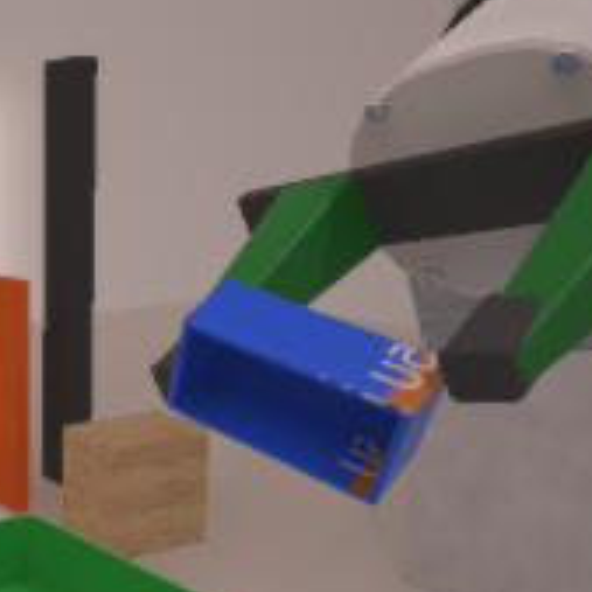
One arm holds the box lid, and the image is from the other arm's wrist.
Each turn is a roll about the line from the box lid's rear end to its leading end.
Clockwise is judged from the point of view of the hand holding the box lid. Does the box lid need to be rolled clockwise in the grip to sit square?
Yes
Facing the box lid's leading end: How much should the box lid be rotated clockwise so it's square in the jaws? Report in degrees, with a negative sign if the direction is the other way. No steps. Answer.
-31.3
